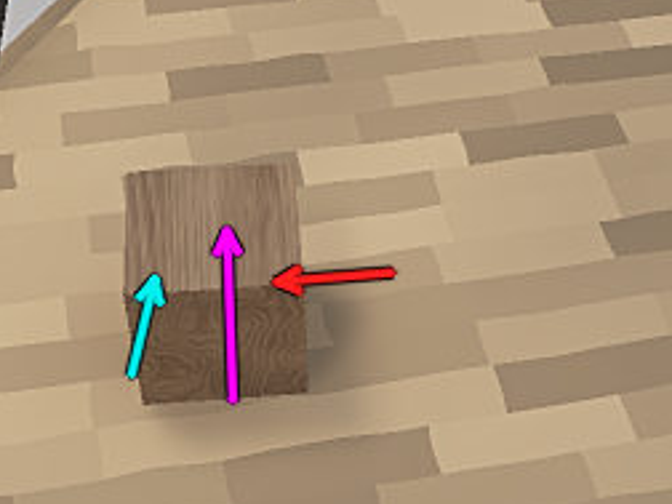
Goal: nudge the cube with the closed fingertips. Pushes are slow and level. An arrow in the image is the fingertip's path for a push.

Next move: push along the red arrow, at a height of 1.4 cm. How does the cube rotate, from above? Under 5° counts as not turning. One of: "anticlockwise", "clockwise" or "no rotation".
anticlockwise

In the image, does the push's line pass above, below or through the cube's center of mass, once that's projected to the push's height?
Above it
